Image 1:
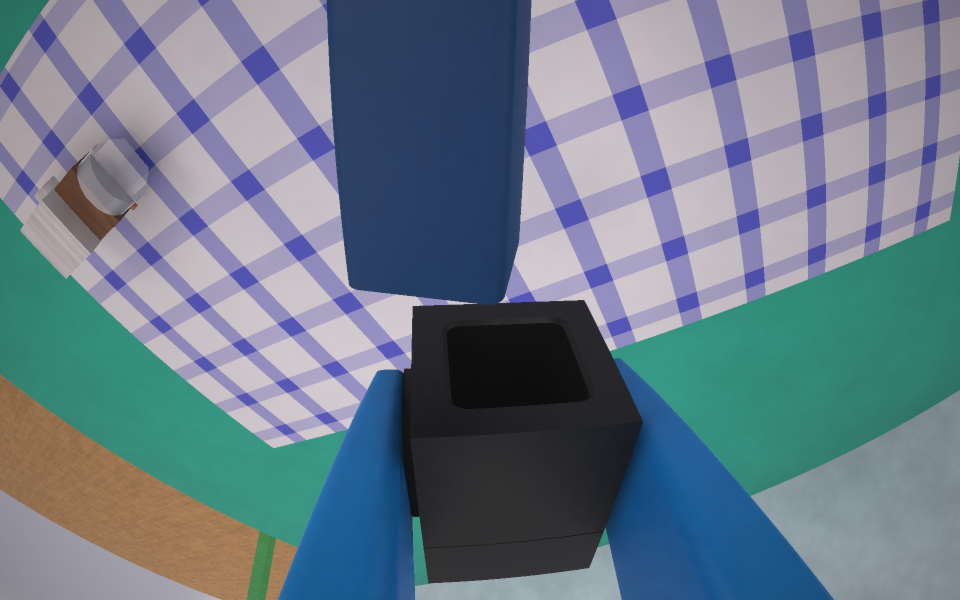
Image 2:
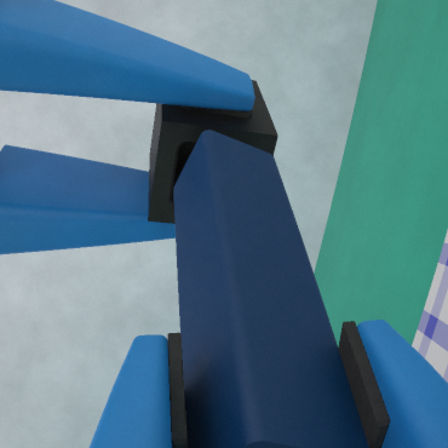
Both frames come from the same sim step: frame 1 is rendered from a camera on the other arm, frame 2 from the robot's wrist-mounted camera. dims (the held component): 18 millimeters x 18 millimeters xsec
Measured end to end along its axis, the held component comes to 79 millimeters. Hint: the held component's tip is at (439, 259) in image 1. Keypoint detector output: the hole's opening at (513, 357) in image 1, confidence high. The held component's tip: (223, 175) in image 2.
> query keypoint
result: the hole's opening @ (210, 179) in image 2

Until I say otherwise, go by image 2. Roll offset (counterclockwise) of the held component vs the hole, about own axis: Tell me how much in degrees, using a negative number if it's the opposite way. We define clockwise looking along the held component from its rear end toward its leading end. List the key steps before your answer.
Across its leading end, its midline runs from (187, 161) to (259, 188)
Matched to the hole, that would run from (183, 170) to (262, 179)
So it's rolled about 16° clockwise
Answer: -16
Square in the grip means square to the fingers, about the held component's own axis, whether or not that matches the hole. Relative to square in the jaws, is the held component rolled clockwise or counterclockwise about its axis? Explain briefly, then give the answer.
Across its leading end, its midline runs from (187, 161) to (259, 188)
Square in the fingers, that would run from (183, 177) to (263, 173)
So it's rolled about 26° clockwise
Answer: clockwise
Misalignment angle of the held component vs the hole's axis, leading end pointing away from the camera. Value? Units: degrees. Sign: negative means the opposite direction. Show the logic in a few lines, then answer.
If it were straight, the held component would be seen about 30° from end-on
It's seen about 30° from end-on
Its rear end leans 30 - 30 = 0°
Answer: 0
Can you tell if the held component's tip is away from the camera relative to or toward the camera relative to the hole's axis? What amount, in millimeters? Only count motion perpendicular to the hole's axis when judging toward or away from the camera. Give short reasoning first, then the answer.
Image 2: leading end at (223, 175), hole at (210, 179)
Image 1: leading end at (439, 259), hole at (513, 357)
Let g be the gap along the axis, d the offset away from image 2's camera, and s the offset to the right in image 2
s ≈ 3.2 mm
In image 2 it looks -0.5 mm out along the axis: 0.5 g + 0.87 d - 0.02 s = -0.5
In image 1 it looks 11.2 mm out along the axis: 0.78 g + 0.31 d + 0.54 s = 11.2
Solving: g = 16.0 mm, d = -9.7 mm
Answer: toward, 9.7 mm
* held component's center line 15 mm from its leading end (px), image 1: (438, 139)
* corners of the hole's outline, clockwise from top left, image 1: (445, 323), (561, 318), (593, 396), (452, 406)
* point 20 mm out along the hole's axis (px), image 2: (217, 223)
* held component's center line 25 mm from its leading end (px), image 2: (235, 239)
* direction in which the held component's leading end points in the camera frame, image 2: [-0.08, -0.56, 0.82]
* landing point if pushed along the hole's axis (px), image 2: (217, 144)
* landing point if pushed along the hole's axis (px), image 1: (442, 360)
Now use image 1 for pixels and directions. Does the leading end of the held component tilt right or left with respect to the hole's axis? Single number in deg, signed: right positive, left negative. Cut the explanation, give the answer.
0
